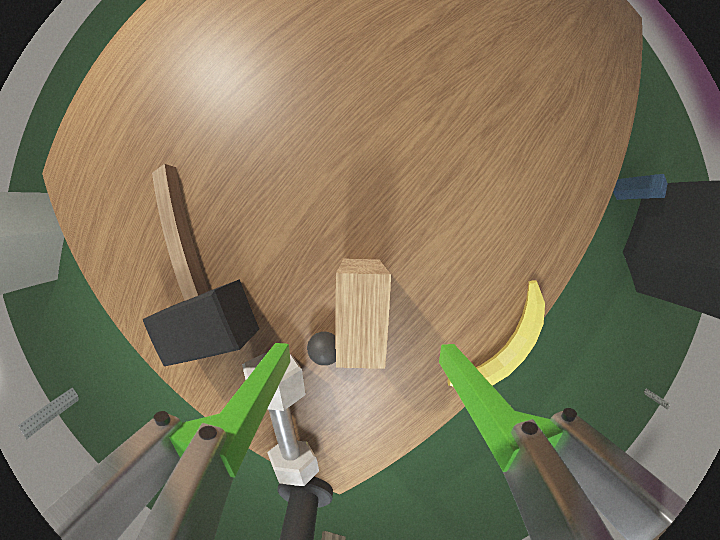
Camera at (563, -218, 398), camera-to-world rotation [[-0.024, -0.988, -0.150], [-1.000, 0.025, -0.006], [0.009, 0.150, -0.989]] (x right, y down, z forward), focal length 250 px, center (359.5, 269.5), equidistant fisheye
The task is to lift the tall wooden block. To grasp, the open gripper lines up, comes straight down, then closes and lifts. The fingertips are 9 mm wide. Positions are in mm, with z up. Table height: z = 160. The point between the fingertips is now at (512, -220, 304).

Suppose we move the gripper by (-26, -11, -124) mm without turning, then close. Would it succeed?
Yes.

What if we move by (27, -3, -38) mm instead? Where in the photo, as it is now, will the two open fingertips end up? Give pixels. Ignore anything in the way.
(308, 276) and (427, 277)

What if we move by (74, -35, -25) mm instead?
(365, 182) and (489, 192)

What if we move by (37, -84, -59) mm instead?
(442, 250) and (522, 254)

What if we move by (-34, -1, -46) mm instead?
(315, 366) and (415, 367)

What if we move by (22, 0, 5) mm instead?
(280, 309) and (448, 311)

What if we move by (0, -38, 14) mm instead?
(381, 370) and (527, 356)

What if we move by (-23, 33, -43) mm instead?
(261, 352) and (363, 357)

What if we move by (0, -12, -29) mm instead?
(326, 328) and (445, 327)
